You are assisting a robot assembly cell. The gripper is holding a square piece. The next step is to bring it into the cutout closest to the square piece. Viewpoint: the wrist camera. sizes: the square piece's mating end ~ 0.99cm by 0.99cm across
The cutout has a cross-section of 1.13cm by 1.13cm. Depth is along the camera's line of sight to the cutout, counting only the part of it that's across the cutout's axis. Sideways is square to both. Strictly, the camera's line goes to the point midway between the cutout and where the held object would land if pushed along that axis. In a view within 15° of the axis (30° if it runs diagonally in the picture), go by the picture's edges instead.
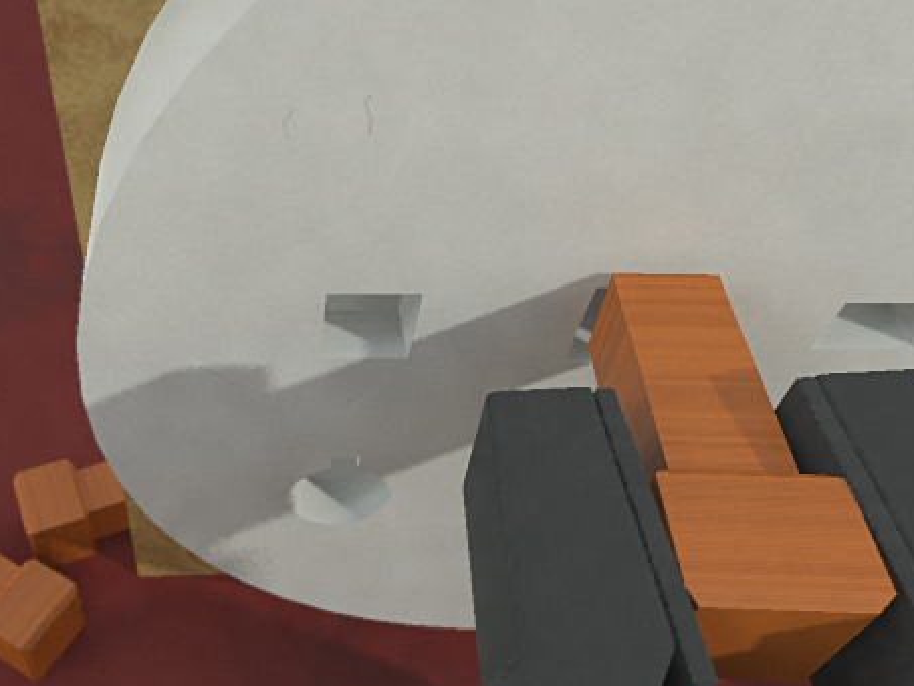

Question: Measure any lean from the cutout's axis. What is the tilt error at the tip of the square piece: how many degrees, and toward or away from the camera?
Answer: 4° away from the camera
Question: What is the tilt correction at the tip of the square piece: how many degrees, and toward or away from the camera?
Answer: 4° toward the camera
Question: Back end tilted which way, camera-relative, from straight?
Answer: Toward the camera.
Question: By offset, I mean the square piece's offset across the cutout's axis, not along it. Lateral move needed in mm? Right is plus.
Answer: -2.2 mm
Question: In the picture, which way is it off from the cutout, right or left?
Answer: right
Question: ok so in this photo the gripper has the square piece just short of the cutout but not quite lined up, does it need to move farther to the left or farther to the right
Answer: farther to the left
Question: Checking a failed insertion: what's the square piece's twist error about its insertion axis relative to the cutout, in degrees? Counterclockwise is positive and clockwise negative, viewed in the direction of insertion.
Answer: 4°
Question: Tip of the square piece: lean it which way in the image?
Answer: Left
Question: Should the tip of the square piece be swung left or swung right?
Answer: It should be swung left.
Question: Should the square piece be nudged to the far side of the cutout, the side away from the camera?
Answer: Yes
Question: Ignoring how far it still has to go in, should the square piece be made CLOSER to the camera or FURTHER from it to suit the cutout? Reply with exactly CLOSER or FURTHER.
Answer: FURTHER
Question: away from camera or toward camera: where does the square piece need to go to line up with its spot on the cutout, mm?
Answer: away from camera, 2.8 mm
